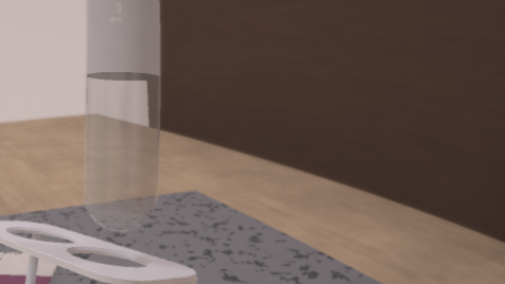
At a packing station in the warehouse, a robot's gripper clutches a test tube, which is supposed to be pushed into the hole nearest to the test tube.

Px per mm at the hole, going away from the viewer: 0.5
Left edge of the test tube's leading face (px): (112, 230)

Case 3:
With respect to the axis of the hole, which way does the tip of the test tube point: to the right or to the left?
Right

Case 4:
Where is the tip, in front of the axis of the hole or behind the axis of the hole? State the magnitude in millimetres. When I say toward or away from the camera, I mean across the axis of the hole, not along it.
Hard to tell from this view: probably between 3.0 mm in front and 7.0 mm behind. I'd look again from closer, or from another side.
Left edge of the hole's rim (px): (69, 249)
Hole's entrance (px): (109, 256)
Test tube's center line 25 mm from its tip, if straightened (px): (128, 167)
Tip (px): (119, 230)

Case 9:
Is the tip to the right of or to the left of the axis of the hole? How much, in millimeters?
2.3 mm right

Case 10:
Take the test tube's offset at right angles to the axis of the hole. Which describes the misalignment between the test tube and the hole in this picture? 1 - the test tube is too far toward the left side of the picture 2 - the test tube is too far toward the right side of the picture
2
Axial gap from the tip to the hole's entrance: 10.9 mm
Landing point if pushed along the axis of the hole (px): (114, 257)
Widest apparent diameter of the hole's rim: 80 px
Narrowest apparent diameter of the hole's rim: 15 px
